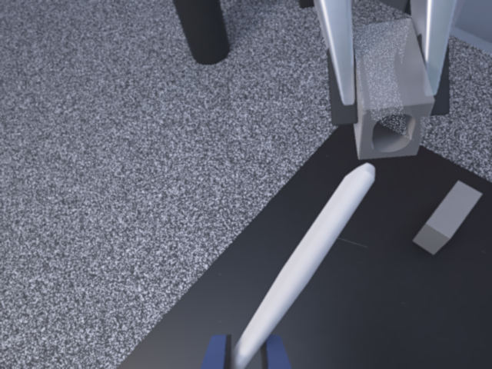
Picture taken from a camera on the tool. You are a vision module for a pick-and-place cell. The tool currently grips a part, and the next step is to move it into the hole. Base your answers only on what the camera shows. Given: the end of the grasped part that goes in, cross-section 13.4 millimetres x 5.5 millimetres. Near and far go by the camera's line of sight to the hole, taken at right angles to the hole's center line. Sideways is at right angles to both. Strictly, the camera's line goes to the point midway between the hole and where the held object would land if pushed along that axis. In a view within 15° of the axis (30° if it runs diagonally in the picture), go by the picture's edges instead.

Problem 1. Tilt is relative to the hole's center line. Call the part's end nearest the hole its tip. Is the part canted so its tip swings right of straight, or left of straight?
Right
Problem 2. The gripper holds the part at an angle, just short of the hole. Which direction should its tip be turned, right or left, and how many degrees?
Left, 34 degrees
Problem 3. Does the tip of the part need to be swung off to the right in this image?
No.
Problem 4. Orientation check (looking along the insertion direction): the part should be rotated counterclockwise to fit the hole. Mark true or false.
True
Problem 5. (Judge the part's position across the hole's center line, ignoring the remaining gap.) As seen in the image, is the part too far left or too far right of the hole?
Too far left
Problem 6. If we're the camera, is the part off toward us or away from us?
toward us
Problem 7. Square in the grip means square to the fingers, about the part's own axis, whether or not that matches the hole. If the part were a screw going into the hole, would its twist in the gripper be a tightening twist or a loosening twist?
It would be a tightening twist of 13 degrees.
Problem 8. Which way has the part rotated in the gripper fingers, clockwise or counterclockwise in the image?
Clockwise
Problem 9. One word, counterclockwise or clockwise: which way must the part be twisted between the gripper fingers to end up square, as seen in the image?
counterclockwise
